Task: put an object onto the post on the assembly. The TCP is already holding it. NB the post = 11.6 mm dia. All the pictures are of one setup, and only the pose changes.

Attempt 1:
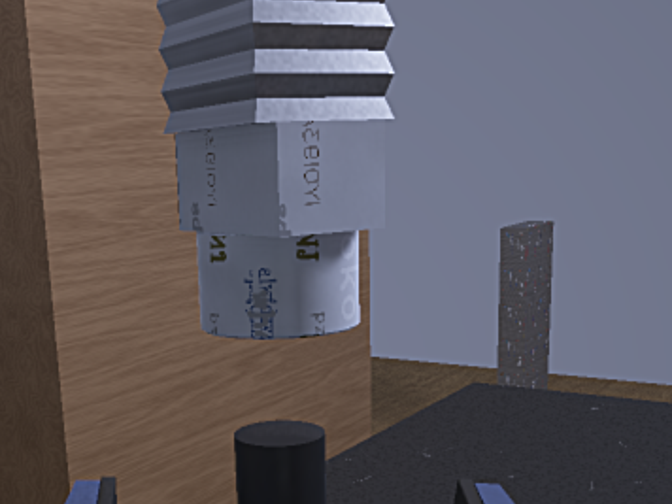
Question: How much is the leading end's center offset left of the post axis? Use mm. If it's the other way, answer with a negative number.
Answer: -0.5

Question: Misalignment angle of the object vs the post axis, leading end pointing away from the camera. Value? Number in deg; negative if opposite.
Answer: -1

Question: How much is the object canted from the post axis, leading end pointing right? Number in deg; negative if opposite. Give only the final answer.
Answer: 0
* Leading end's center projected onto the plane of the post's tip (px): (283, 446)
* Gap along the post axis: 14.7 mm

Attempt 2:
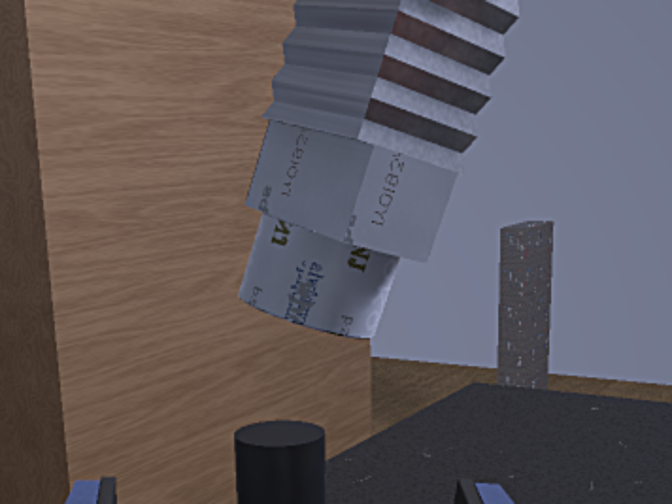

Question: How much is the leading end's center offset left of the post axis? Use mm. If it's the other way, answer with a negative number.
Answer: -3.8

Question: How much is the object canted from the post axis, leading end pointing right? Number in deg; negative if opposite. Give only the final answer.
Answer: -19
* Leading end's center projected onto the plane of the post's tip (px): (307, 415)
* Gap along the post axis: 13.4 mm

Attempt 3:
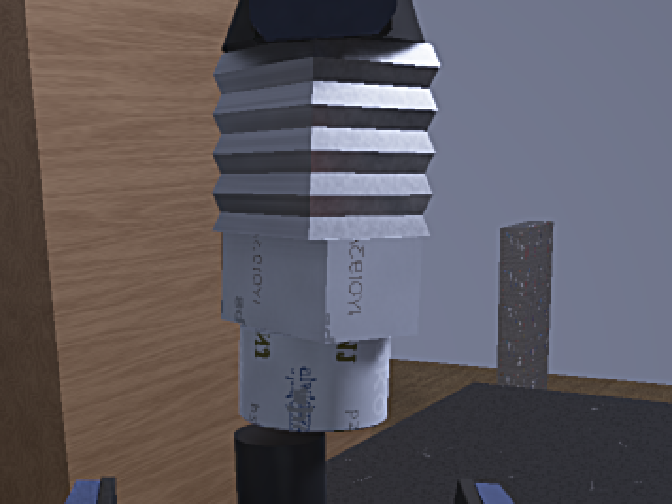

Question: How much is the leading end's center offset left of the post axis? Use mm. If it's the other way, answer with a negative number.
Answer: -4.2

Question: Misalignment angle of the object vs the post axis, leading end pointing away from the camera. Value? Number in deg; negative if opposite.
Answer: -2

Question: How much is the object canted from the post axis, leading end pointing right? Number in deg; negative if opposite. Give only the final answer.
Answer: -3
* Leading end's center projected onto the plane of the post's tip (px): (312, 432)
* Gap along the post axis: 2.2 mm

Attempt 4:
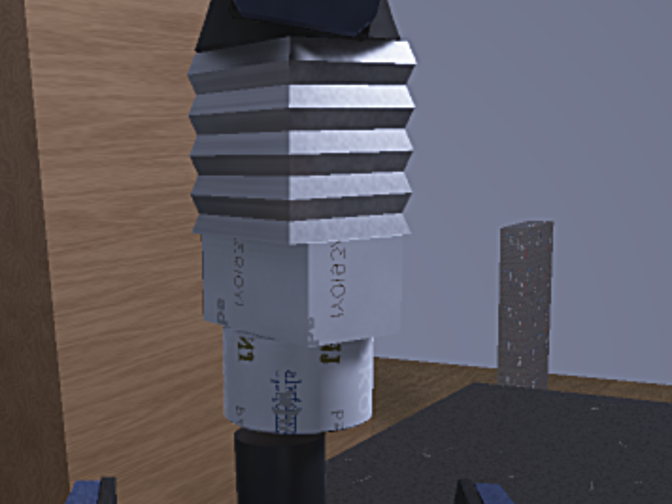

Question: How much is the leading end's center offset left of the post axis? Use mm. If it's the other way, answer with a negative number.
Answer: -2.4

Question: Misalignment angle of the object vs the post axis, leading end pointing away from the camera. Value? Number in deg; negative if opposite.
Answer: 0

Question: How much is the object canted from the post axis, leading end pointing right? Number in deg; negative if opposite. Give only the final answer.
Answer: -2
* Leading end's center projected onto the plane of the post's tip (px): (297, 432)
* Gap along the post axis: 2.4 mm

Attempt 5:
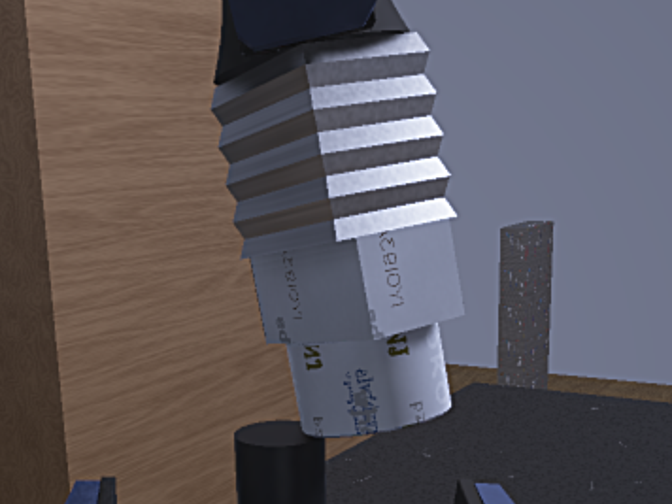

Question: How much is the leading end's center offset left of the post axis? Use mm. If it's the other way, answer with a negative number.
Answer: -12.1

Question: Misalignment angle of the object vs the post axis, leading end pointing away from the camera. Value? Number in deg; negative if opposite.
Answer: -5

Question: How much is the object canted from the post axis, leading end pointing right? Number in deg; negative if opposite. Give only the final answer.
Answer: 9
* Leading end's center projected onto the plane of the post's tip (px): (376, 432)
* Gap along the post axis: 1.8 mm

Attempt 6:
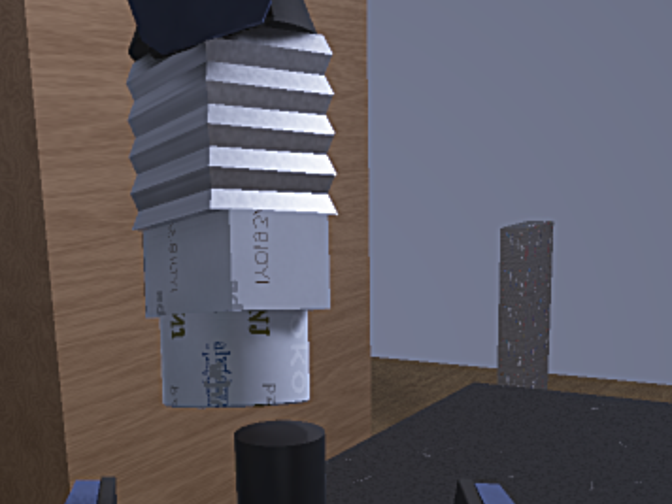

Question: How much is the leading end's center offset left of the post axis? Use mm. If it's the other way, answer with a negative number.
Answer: 5.3

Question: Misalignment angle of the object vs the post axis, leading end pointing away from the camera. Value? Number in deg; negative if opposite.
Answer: -11

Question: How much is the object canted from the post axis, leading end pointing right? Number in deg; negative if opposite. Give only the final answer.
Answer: -1
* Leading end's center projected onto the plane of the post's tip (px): (237, 434)
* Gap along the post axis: 4.2 mm

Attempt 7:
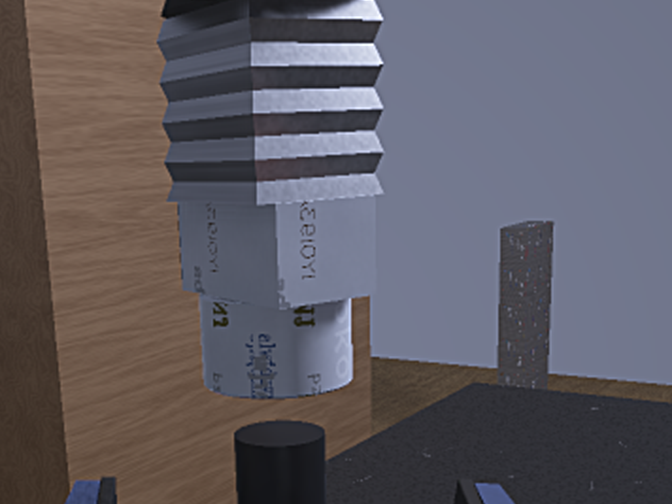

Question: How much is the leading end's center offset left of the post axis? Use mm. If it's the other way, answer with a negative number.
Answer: 0.0

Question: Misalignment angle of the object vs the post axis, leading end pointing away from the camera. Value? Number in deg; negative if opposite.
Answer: 0

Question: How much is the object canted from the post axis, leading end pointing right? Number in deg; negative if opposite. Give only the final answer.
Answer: 0
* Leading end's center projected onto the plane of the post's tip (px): (279, 432)
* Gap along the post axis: 6.7 mm

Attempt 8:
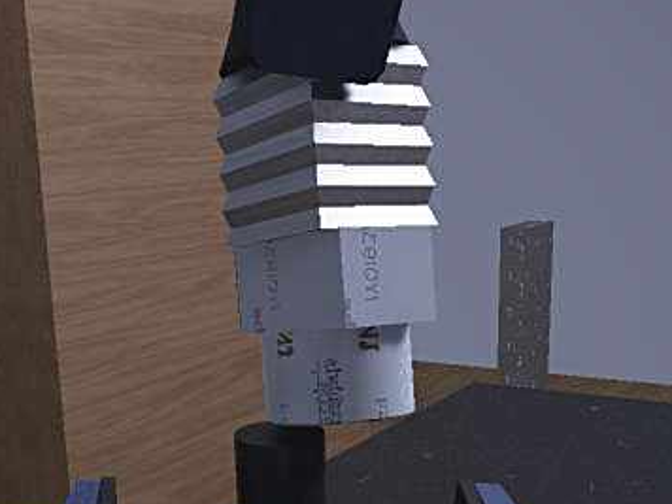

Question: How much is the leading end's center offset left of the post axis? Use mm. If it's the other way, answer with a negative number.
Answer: -7.7

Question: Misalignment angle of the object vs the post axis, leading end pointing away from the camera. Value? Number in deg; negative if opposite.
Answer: -10

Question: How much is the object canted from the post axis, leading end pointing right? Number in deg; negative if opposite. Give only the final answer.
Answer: 3
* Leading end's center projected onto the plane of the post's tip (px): (340, 429)
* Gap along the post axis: 1.7 mm
